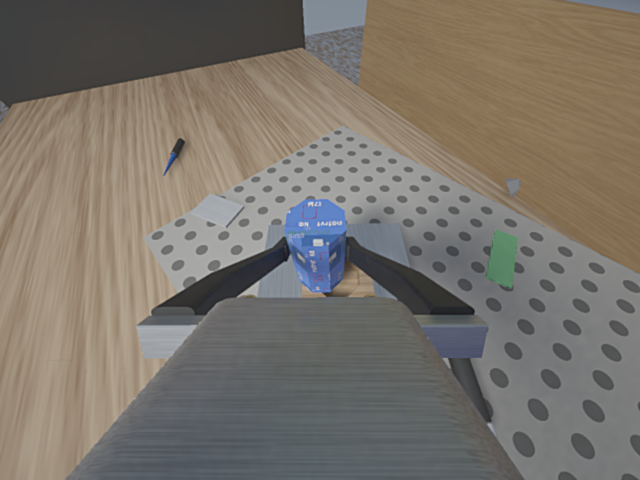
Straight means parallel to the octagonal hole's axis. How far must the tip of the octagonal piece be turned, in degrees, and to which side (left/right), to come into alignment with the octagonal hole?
2 degrees, left
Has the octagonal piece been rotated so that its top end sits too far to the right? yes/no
no
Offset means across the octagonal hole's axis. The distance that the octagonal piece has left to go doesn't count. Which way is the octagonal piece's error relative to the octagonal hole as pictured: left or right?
Left
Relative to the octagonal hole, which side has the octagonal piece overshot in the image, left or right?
Left
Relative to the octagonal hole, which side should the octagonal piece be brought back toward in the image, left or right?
Right
